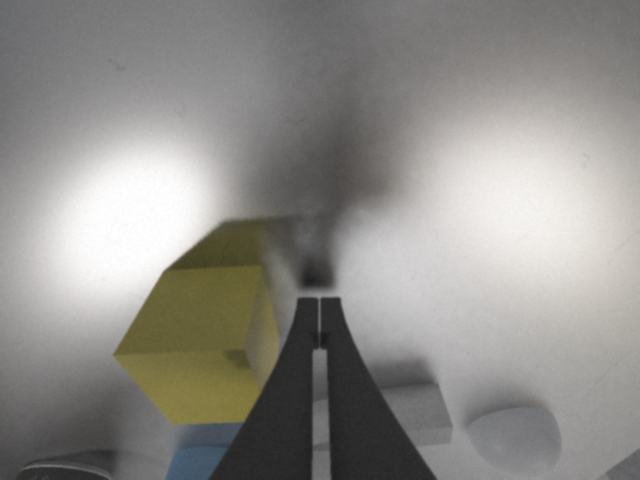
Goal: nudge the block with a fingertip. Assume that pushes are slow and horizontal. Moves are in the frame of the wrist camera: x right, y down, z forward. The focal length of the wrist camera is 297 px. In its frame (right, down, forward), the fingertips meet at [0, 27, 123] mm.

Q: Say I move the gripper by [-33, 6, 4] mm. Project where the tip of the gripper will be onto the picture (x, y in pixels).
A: [242, 318]

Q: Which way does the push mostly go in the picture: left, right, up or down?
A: left

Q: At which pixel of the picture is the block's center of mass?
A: [216, 345]

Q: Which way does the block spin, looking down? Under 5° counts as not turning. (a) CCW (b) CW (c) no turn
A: c
